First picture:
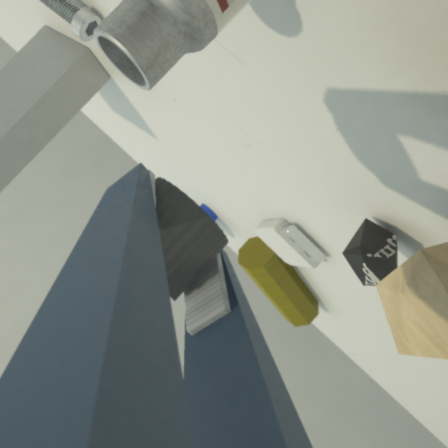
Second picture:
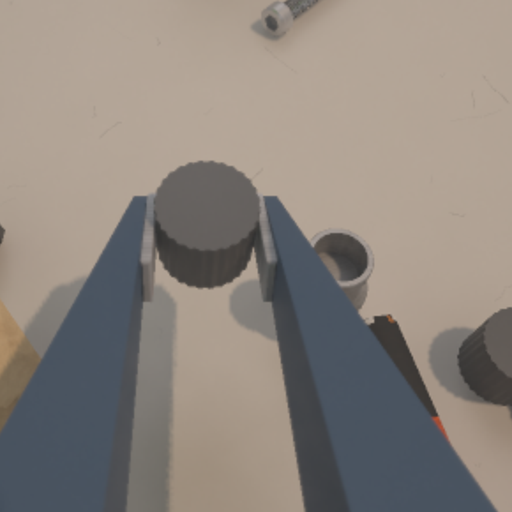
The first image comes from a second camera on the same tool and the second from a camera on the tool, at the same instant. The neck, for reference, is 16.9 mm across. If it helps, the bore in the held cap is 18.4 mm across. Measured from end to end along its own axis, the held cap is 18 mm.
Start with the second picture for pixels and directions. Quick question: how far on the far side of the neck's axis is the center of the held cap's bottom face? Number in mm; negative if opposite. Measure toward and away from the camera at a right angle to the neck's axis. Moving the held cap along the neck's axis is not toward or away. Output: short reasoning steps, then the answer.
The second picture: leading end at [204, 245], neck at [340, 256]
The first picture: leading end at [192, 210], neck at [121, 61]
Let g be the gap along the axis, d the offset away from the second picture's camera, and s the offset to the right in the second picture
s ≈ -31.9 mm
In the second picture it looks -10.3 mm out along the axis: 0.52 g + 0.84 d + 0.17 s = -10.3
In the first picture it looks 11.6 mm out along the axis: 0.97 g + 0.21 d - 0.11 s = 11.6
Solving: g = 11.1 mm, d = -12.7 mm
Final answer: -12.7
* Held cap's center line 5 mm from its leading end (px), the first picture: [177, 226]
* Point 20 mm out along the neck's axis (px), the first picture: [55, 129]
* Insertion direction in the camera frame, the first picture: [0.68, -0.73, 0.06]
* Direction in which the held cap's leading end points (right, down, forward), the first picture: [0.68, -0.73, 0.08]
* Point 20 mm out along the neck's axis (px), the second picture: [360, 213]
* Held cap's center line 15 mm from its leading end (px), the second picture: [206, 211]
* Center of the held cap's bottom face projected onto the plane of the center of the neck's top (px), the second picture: [203, 267]
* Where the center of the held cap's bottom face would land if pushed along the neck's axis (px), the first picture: [225, 175]
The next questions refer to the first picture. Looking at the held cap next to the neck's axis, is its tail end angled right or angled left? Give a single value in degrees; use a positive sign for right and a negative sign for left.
0
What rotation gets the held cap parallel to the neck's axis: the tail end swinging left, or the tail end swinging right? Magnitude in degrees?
0 degrees
